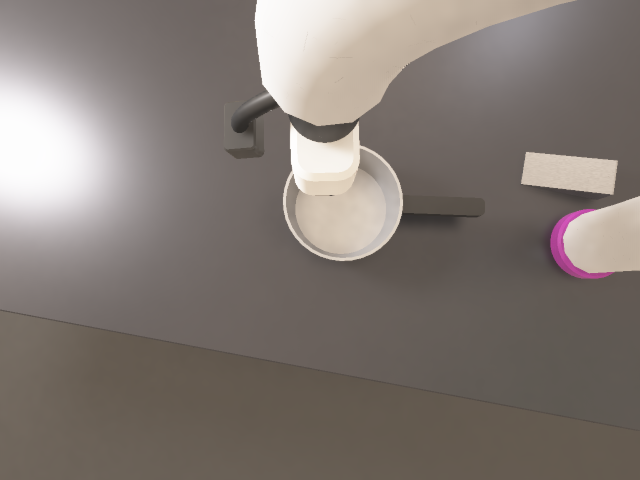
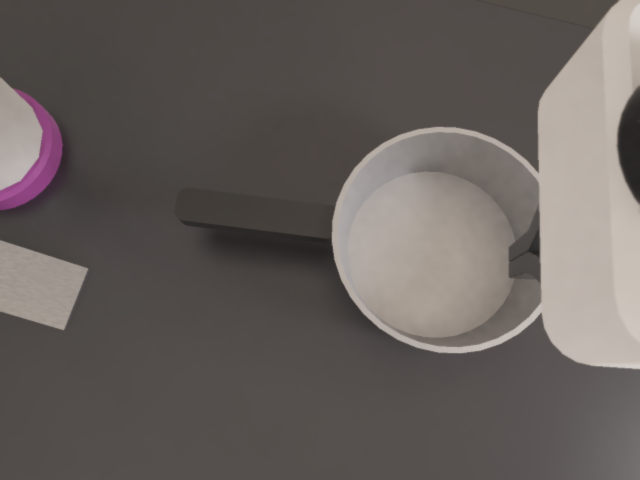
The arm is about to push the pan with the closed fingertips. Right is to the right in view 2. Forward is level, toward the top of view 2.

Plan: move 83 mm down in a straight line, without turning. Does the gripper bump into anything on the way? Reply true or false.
false
